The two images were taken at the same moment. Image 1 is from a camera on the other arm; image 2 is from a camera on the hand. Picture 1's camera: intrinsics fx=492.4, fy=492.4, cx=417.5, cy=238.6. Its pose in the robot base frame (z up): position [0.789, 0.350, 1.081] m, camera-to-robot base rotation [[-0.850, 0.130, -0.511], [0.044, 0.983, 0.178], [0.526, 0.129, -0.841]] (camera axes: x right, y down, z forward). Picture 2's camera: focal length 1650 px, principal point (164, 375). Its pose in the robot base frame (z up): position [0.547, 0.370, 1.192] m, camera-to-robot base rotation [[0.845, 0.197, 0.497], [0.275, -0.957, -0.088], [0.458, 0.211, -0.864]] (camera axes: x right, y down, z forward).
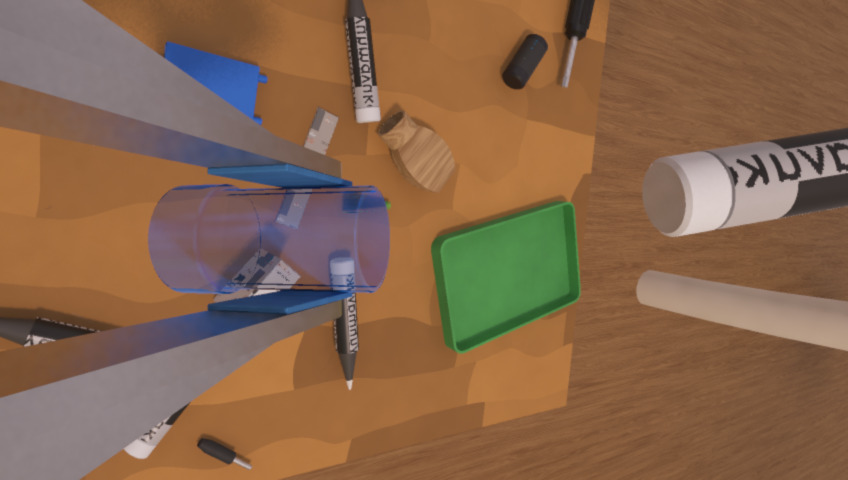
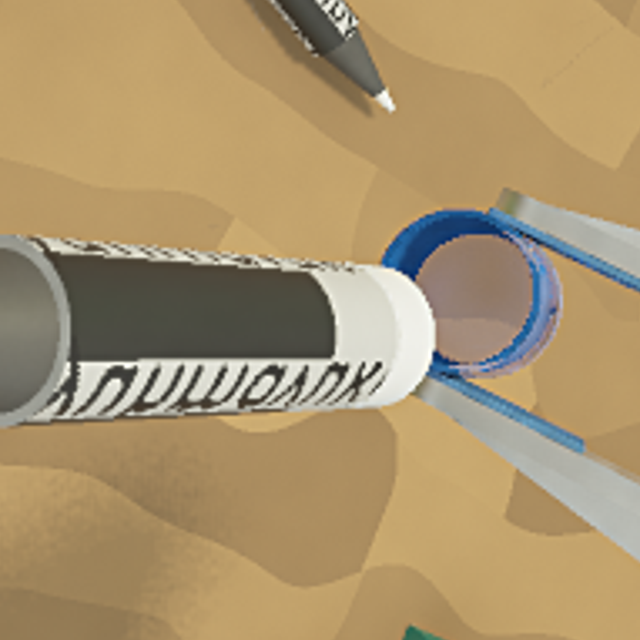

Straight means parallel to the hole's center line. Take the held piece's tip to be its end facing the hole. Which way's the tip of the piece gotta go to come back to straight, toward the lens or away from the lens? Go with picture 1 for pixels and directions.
Away
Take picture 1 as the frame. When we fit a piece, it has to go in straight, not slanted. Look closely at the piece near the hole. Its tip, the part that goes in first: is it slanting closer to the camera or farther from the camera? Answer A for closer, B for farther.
A
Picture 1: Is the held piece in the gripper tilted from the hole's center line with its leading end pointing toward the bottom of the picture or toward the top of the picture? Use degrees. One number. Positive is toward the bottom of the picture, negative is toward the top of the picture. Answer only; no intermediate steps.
8.8
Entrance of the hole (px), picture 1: (374, 239)
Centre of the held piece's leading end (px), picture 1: (662, 198)
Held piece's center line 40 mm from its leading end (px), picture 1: (817, 171)
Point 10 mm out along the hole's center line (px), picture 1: (410, 239)
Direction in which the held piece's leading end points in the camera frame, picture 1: [-0.98, 0.17, -0.09]
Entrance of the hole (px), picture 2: (456, 291)
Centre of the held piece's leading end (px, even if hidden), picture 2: (374, 336)
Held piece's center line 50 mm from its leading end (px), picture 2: (149, 333)
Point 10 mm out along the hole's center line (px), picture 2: (451, 289)
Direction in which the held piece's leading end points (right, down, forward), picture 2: [0.60, -0.01, 0.80]
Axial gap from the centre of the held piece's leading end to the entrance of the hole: 71.4 mm
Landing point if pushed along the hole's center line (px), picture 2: (433, 341)
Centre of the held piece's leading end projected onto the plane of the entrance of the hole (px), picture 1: (374, 203)
